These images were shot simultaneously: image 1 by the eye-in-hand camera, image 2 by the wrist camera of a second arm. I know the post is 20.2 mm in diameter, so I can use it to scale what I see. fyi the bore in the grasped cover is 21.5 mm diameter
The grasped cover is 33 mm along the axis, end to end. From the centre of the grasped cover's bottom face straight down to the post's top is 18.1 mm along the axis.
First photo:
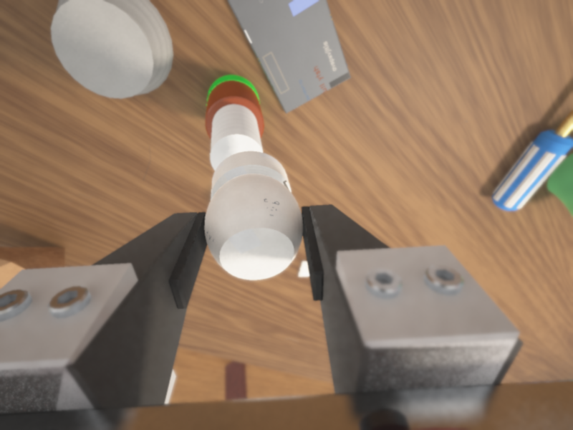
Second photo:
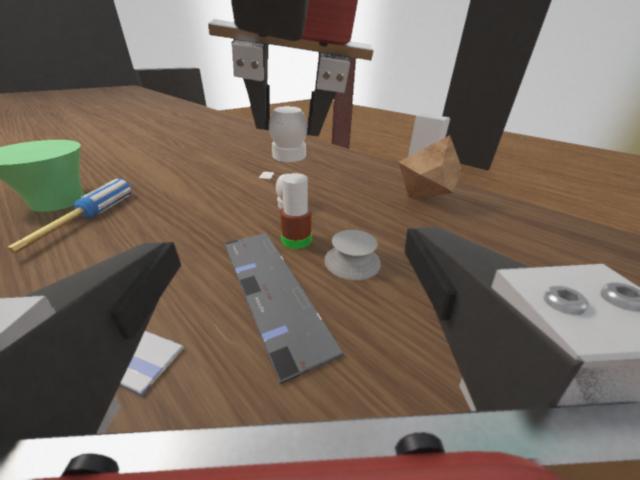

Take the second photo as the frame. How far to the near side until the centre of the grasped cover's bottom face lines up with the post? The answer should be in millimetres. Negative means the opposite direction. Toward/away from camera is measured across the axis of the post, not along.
-0.1
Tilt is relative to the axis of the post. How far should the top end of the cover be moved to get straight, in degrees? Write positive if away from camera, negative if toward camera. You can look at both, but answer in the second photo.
+3°
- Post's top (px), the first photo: (237,159)
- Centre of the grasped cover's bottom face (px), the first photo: (250,184)
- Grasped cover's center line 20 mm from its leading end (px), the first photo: (254,223)
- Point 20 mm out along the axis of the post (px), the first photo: (239,190)
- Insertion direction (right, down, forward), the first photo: [-0.15, -0.65, 0.74]
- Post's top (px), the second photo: (294,178)
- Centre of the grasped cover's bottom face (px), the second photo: (289,155)
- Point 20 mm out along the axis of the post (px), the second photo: (294,153)
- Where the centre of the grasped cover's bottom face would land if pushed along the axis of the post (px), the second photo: (290,178)
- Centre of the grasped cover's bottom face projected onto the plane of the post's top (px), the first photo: (247,157)
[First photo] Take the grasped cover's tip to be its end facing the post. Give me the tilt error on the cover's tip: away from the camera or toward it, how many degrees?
Away from the camera, 3°
